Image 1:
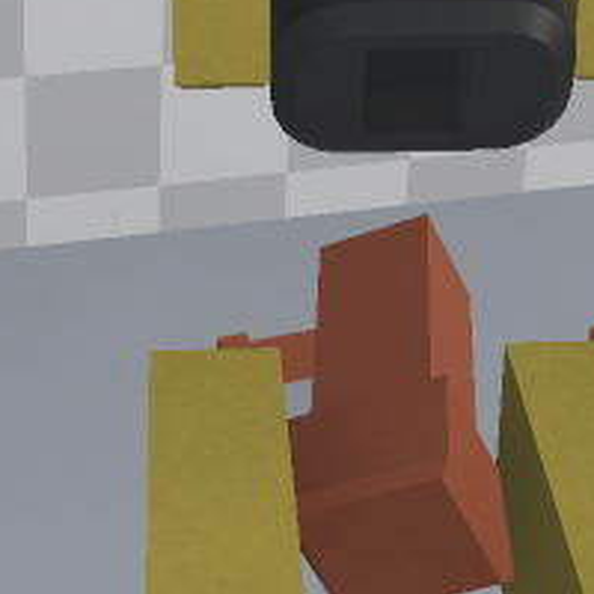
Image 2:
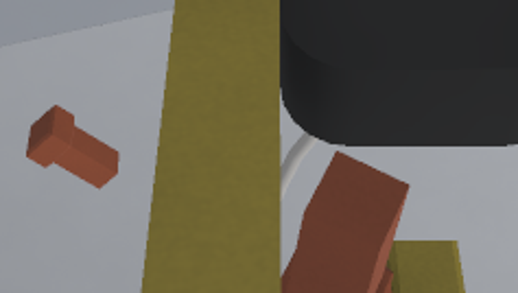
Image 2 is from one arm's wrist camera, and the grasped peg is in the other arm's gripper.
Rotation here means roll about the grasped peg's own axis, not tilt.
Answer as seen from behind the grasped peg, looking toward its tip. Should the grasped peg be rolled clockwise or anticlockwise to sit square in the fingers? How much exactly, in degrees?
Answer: 26° clockwise
